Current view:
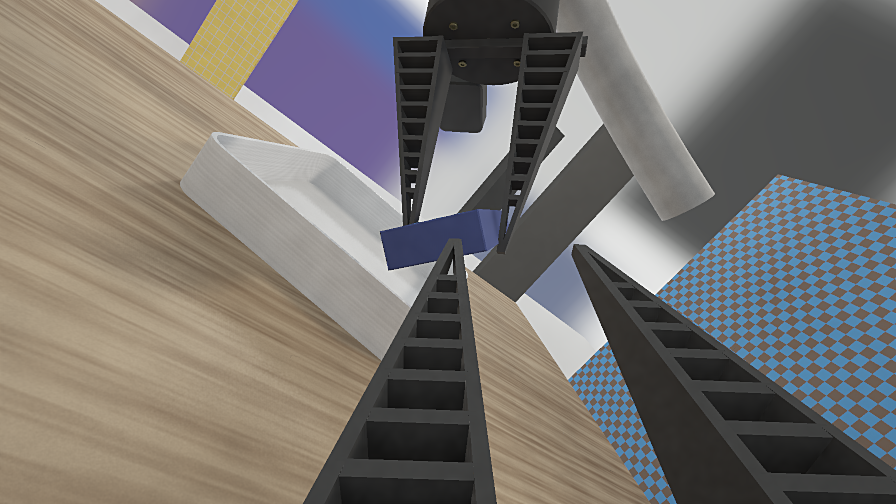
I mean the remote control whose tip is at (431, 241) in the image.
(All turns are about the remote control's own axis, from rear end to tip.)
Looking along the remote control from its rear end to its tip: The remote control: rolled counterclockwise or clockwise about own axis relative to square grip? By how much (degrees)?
17° clockwise
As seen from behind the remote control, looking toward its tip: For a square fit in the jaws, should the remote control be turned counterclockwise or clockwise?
Counterclockwise
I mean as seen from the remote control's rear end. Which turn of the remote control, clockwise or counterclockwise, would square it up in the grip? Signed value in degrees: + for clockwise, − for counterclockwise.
-17
